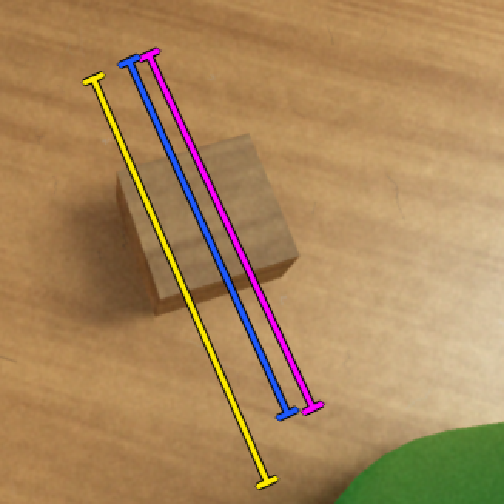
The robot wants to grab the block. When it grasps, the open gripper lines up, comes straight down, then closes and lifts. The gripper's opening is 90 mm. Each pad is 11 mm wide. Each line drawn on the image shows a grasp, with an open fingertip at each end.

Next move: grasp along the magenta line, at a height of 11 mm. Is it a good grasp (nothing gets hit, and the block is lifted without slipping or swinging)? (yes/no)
yes
